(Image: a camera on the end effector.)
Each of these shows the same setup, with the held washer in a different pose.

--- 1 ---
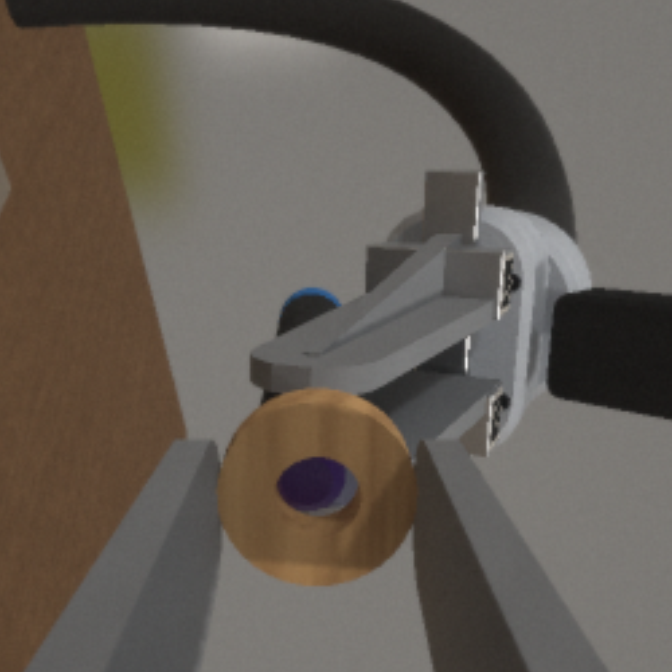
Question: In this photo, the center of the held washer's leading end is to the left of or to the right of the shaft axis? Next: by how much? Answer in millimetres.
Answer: 1.5 mm right
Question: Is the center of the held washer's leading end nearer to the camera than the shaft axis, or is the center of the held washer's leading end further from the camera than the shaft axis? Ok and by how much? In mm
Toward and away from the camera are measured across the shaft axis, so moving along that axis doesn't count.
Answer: 1.1 mm nearer
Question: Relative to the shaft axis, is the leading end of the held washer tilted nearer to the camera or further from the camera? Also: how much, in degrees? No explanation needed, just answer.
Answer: 0.0°
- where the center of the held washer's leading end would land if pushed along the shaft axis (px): [317, 474]
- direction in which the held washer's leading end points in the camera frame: [-0.01, -0.31, 0.95]

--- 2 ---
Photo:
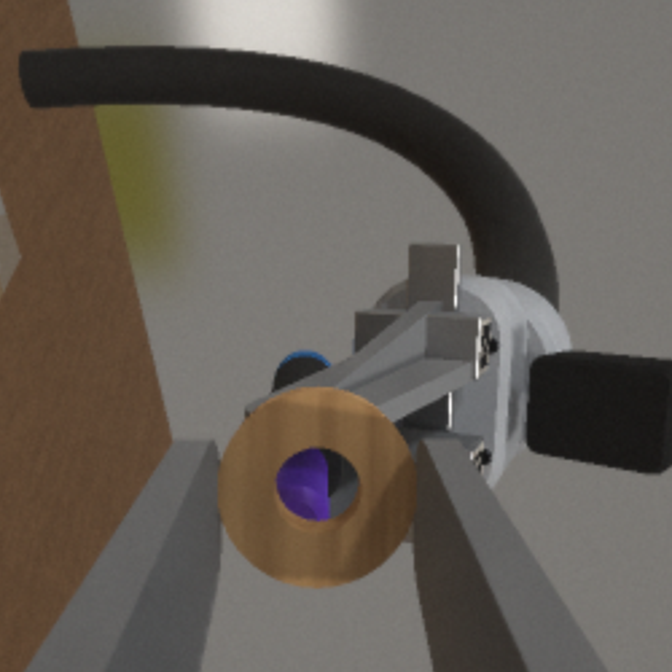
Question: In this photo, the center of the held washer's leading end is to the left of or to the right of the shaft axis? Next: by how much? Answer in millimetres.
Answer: 3.3 mm right
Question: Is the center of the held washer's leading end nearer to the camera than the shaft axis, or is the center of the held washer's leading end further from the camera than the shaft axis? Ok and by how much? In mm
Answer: 11.6 mm nearer
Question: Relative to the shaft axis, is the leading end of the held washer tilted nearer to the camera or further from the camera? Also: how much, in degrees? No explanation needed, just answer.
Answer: 6.7° further
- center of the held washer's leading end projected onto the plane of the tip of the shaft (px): [317, 457]
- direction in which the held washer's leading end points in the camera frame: [-0.01, -0.11, 0.99]

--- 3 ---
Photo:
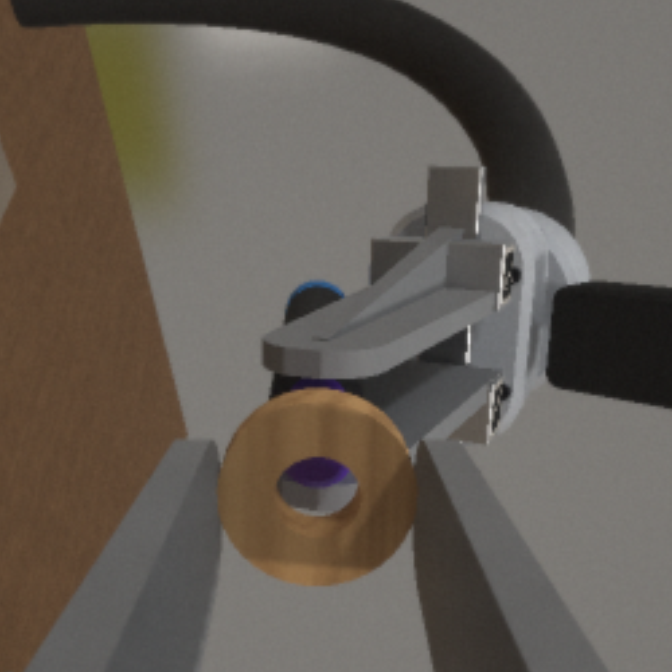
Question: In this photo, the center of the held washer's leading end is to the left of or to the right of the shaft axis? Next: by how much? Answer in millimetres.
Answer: 0.0 mm
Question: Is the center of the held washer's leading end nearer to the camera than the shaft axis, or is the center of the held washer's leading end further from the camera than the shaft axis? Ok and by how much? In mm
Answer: 0.0 mm
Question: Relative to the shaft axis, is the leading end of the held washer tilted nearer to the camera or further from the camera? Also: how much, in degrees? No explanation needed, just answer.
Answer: 0.0°
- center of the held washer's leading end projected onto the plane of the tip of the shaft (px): [317, 459]
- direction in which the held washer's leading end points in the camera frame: [-0.01, -0.31, 0.95]

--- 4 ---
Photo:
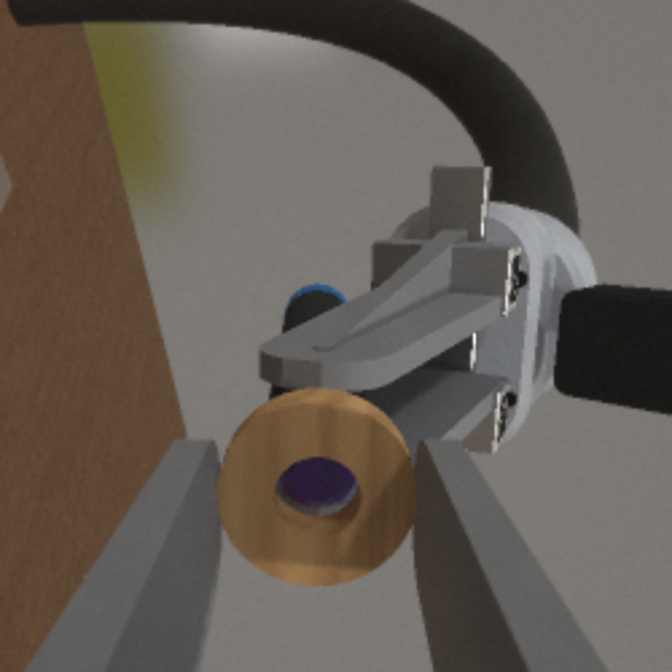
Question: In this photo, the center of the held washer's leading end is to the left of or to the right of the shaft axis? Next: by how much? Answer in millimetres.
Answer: 0.1 mm left
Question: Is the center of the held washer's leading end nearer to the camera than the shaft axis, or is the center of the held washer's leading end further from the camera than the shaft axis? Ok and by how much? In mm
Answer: 0.1 mm further
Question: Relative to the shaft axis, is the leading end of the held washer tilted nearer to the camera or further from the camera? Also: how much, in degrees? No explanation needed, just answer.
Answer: 0.0°
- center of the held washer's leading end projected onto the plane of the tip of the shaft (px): [317, 477]
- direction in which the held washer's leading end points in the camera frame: [-0.01, -0.31, 0.95]

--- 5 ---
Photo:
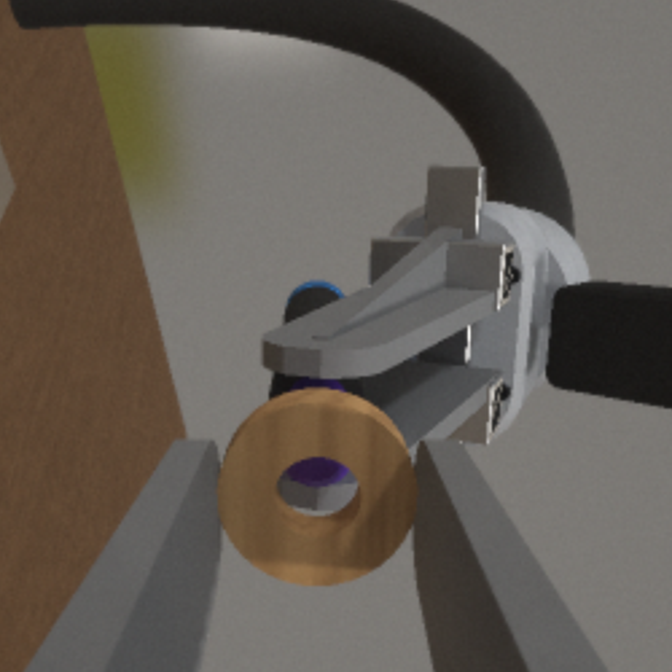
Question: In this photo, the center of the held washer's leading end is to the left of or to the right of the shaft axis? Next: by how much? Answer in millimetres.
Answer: 0.0 mm
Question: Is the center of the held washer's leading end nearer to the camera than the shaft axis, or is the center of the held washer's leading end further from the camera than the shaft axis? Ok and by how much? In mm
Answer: 0.2 mm further
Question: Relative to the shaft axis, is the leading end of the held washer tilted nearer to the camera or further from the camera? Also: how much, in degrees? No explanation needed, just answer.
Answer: 0.1° nearer
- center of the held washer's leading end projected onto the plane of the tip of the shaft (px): [317, 459]
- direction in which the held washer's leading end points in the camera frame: [-0.01, -0.31, 0.95]

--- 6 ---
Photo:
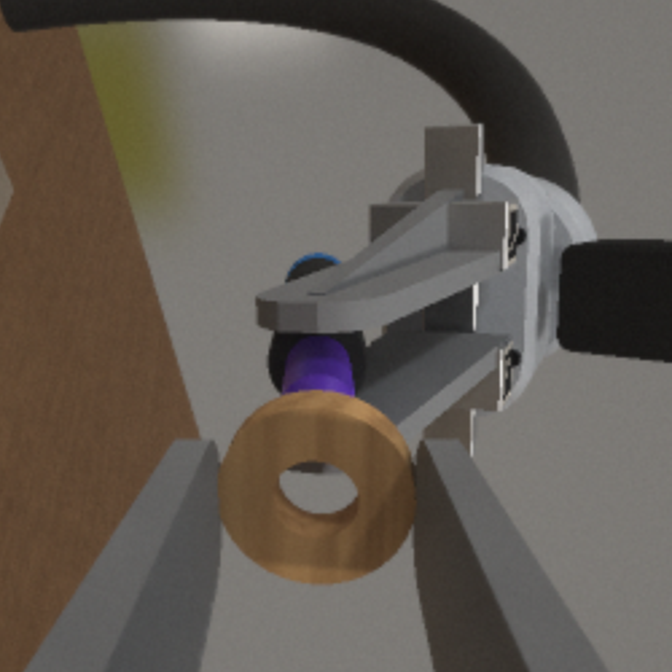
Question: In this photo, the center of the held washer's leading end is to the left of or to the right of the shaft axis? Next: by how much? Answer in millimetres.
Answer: 0.2 mm right
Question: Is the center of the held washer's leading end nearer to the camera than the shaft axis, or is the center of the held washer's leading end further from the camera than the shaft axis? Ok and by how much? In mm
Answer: 8.5 mm further
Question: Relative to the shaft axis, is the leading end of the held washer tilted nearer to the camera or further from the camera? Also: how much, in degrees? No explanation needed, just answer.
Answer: 4.6° nearer
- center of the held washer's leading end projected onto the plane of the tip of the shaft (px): [319, 468]
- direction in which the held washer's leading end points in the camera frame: [0.09, -0.38, 0.92]

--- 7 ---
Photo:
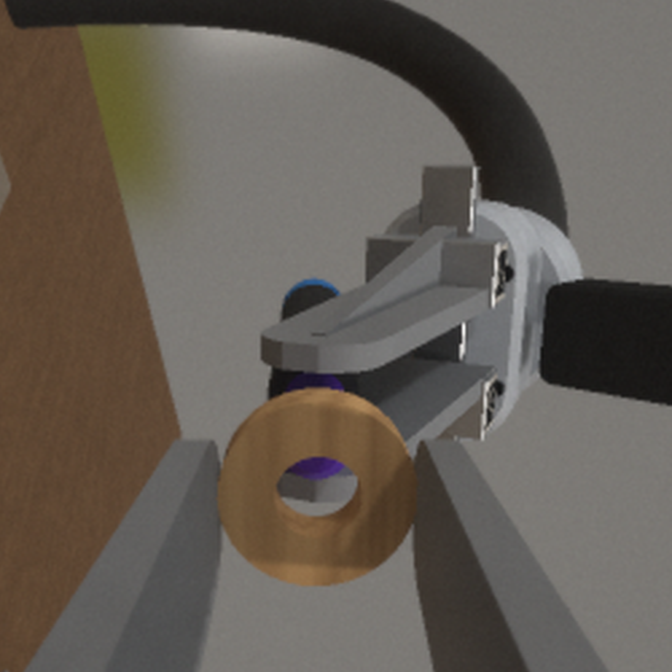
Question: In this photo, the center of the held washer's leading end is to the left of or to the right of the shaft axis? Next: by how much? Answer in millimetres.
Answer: 0.1 mm right
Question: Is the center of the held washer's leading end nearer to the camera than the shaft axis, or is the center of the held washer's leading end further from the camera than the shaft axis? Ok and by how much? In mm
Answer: 0.2 mm further
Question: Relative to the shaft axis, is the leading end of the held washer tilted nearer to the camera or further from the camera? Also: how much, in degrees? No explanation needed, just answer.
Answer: 0.1° further
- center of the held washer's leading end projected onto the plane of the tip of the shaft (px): [316, 452]
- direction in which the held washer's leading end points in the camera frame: [-0.04, -0.30, 0.95]

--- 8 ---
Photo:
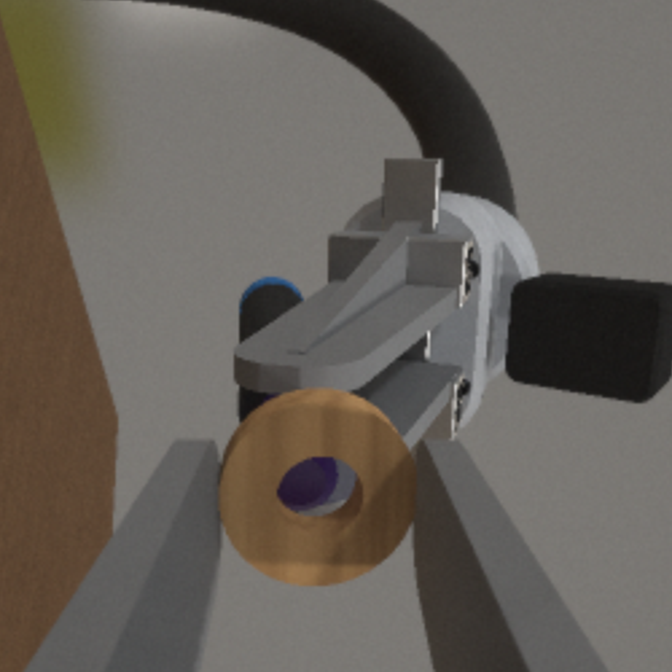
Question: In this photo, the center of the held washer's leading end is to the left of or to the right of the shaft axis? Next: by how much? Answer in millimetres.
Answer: 2.2 mm right
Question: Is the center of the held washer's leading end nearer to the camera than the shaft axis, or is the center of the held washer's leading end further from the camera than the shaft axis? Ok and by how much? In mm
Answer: 0.6 mm nearer
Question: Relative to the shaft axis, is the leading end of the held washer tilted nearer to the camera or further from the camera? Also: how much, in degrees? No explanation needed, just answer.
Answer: 2.1° further
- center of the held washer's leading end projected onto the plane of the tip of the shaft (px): [314, 475]
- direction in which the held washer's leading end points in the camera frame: [-0.12, -0.29, 0.95]
